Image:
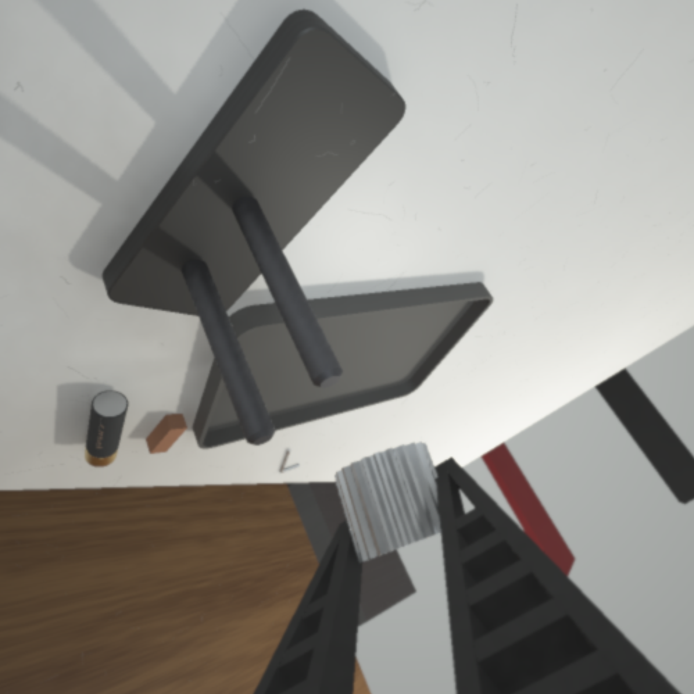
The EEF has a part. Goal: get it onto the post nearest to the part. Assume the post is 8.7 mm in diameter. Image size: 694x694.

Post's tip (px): (330, 381)
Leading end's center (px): (381, 460)
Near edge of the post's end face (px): (328, 378)
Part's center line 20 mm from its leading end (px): (407, 541)
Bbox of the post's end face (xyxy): [320, 375, 339, 387]
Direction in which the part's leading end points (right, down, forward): [-0.33, -0.88, 0.36]
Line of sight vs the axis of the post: 67°
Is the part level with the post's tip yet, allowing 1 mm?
No
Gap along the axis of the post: 25.1 mm
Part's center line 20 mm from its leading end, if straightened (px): (418, 536)
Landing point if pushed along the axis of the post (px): (339, 376)
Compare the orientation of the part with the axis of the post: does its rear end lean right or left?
Left
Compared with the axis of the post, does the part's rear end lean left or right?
Left
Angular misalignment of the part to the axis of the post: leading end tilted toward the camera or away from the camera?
Toward
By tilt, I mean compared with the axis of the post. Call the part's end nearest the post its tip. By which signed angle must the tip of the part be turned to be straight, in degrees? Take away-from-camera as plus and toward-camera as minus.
+4°
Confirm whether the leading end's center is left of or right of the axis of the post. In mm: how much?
Right, 2.9 mm
